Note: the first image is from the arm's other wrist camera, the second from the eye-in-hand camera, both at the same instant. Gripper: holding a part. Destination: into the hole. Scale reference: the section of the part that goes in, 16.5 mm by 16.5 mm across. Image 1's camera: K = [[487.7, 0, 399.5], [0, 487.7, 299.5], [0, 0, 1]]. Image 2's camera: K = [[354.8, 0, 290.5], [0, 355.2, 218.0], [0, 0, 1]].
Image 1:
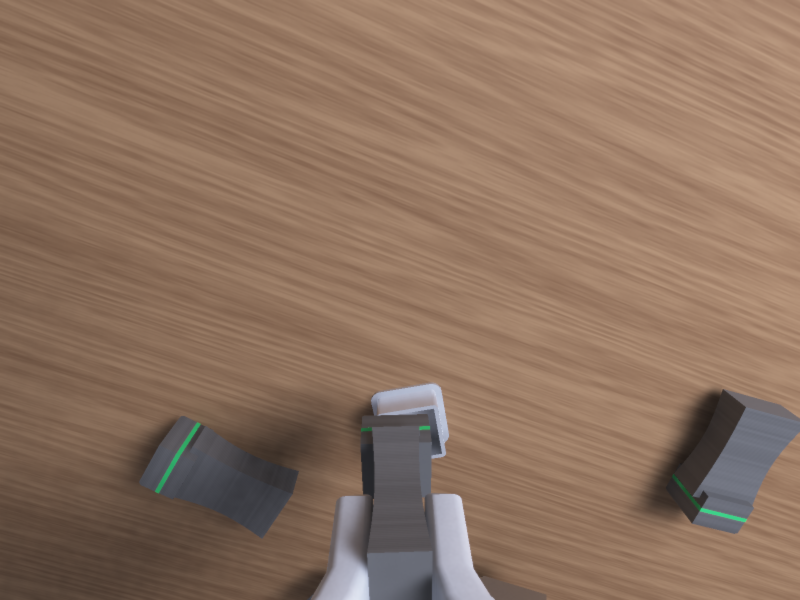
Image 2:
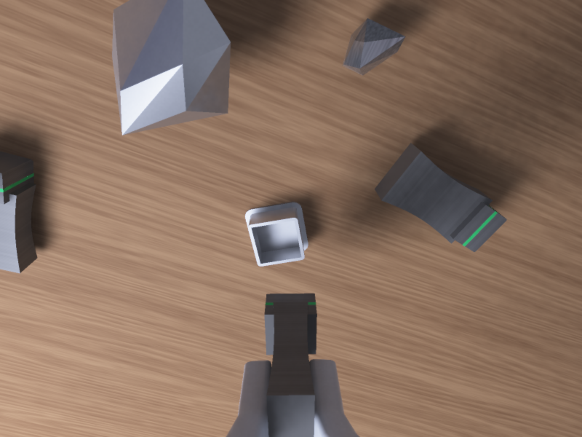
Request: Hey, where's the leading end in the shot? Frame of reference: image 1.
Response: (395, 440)

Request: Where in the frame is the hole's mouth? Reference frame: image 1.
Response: (411, 435)

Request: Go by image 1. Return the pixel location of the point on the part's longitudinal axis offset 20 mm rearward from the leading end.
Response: (397, 498)

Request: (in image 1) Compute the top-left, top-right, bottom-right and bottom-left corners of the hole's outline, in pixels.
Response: (380, 417), (434, 408), (442, 453), (390, 462)

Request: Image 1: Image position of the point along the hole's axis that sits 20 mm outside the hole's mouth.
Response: (414, 478)

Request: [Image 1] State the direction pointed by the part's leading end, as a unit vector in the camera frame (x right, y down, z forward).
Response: [-0.03, -0.38, 0.93]

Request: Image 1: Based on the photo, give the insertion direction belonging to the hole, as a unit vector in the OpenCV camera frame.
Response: [-0.01, -0.33, 0.94]

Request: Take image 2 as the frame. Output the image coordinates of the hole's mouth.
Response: (276, 242)

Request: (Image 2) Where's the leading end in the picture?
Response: (290, 311)

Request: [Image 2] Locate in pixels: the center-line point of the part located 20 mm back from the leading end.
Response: (291, 354)

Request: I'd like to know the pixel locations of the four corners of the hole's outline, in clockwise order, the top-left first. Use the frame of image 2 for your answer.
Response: (251, 227), (294, 220), (301, 257), (260, 263)

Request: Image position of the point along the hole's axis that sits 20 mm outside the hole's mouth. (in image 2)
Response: (275, 272)

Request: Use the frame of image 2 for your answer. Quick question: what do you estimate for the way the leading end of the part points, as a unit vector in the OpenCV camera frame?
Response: [0.00, -0.40, 0.92]

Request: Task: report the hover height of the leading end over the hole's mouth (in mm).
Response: 23.0

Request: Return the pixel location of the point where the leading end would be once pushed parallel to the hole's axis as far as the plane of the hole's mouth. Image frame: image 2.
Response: (290, 273)

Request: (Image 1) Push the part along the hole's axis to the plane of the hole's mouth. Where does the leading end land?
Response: (395, 394)

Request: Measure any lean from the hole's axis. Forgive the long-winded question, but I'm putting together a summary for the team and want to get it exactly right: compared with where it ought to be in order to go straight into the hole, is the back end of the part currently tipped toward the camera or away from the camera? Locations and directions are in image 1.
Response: Away

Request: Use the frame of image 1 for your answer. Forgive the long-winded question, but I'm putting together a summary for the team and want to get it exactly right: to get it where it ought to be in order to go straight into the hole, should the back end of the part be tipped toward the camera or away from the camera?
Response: Toward

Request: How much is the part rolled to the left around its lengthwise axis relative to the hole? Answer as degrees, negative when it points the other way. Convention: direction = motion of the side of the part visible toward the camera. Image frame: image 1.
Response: -9

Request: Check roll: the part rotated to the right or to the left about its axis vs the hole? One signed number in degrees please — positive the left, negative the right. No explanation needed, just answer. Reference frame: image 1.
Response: -9

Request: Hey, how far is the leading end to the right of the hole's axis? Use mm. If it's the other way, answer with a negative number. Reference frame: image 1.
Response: -4.6

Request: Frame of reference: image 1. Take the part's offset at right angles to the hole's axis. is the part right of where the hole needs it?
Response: no

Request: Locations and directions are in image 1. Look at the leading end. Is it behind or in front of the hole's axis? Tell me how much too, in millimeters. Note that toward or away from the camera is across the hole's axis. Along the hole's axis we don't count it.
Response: 14.9 mm in front
